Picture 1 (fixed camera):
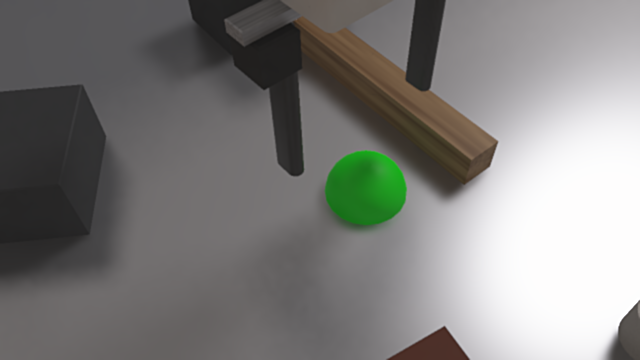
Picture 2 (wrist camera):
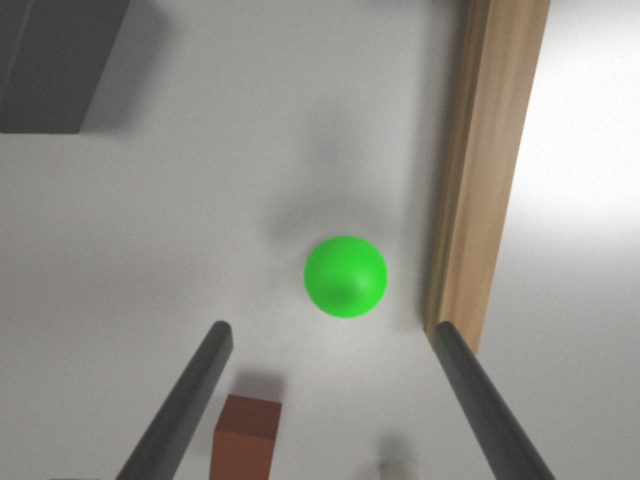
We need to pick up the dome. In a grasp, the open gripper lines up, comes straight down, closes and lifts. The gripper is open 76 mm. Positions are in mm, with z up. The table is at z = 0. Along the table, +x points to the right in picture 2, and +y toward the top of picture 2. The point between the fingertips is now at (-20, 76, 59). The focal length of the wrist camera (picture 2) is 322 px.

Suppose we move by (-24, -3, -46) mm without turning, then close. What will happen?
A finger hits the dome on the way in.

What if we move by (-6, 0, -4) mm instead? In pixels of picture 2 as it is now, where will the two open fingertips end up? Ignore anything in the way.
(222, 329) and (415, 330)

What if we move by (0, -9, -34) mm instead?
(254, 311) and (409, 311)

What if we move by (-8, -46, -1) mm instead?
(225, 424) and (402, 427)

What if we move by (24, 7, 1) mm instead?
(295, 323) and (502, 323)

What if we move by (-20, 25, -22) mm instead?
(198, 255) and (376, 254)

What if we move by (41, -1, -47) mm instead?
(337, 286) and (485, 286)

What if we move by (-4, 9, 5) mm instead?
(216, 322) and (427, 322)

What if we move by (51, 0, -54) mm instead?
(356, 279) and (499, 278)
